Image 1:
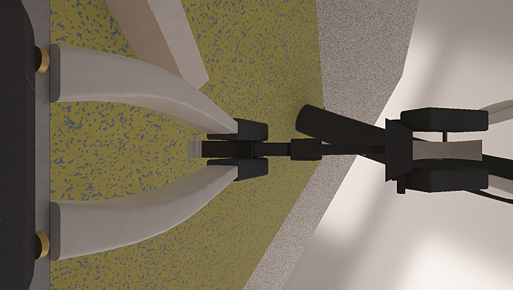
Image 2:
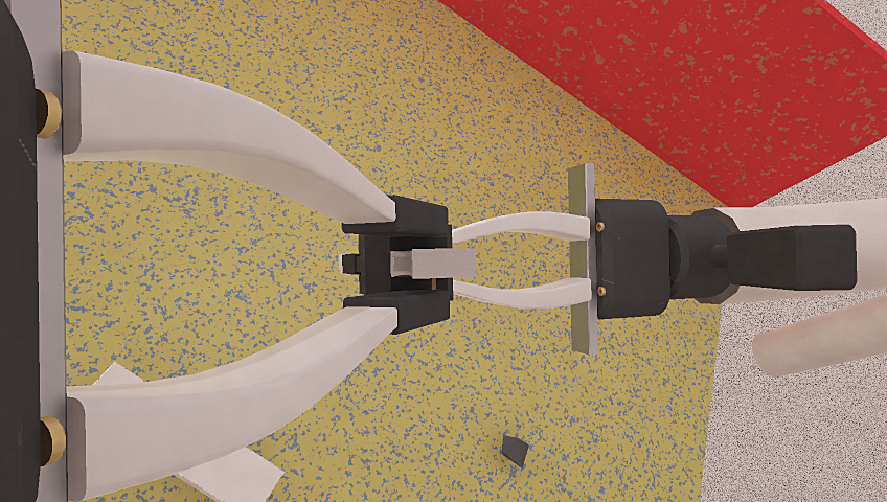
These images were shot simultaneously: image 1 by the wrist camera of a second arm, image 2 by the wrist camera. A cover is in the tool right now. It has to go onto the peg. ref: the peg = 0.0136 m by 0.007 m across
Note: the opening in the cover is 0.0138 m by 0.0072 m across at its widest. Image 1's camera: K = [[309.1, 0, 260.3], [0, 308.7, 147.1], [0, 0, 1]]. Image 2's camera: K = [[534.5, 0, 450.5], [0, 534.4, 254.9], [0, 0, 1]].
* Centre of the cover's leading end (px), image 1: (295, 149)
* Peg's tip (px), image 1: (291, 149)
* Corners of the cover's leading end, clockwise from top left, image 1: (290, 138), (300, 139), (300, 159), (290, 160)
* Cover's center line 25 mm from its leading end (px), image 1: (343, 149)
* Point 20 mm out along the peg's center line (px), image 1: (329, 149)
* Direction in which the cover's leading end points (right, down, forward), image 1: [-0.92, 0.00, 0.39]
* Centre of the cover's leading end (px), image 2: (381, 263)
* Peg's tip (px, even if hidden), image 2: (379, 263)
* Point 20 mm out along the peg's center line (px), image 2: (391, 263)
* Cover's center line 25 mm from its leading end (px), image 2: (396, 263)
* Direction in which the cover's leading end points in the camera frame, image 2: [-0.35, 0.02, 0.94]
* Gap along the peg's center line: 2.3 mm
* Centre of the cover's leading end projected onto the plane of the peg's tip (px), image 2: (379, 263)
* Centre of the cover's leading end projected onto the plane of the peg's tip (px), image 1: (291, 149)
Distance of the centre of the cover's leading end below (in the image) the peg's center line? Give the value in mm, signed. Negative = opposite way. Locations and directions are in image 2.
-0.1
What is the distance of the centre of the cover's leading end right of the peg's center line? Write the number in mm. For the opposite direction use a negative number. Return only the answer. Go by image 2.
0.0
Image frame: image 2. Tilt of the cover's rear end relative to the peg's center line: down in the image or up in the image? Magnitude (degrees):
0°
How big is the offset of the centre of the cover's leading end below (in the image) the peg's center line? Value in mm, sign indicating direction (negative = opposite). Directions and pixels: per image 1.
0.1
